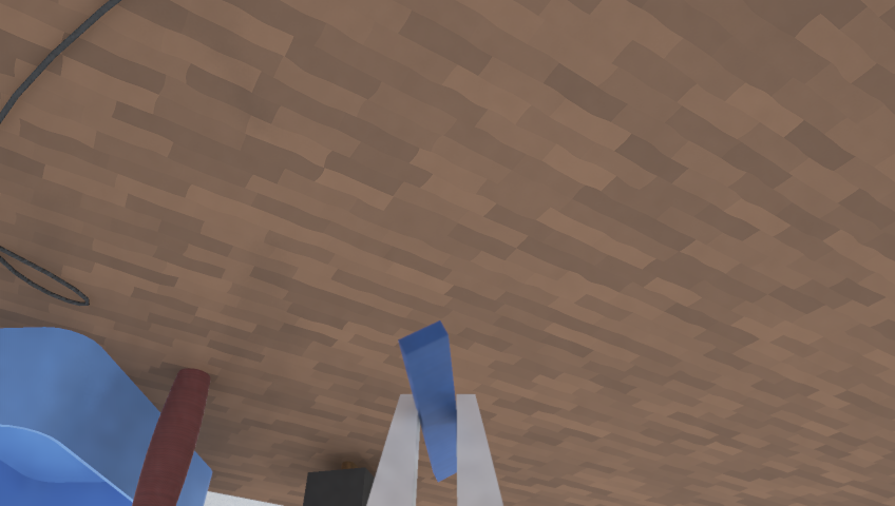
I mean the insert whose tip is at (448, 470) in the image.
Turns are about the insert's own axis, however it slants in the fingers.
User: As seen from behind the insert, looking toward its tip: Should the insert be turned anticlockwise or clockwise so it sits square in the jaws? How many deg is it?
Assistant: Clockwise, 26.6 degrees

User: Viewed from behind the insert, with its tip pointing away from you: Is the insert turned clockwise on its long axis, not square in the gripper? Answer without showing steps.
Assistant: No

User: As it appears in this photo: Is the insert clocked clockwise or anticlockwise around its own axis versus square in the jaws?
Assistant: Anticlockwise

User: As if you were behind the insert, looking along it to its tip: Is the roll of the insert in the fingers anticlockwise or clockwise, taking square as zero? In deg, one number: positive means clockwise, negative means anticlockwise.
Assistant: -26.6
